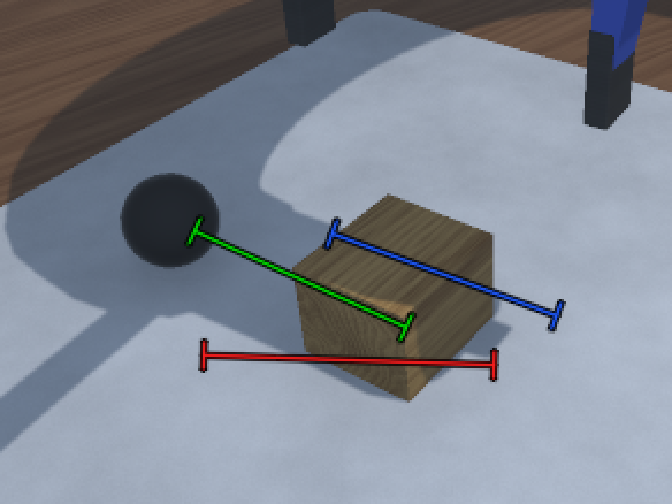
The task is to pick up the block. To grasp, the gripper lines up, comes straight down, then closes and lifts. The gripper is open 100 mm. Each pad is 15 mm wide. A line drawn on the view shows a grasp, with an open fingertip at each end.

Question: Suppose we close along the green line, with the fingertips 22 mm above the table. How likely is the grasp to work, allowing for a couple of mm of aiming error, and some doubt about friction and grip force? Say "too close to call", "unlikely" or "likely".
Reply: unlikely
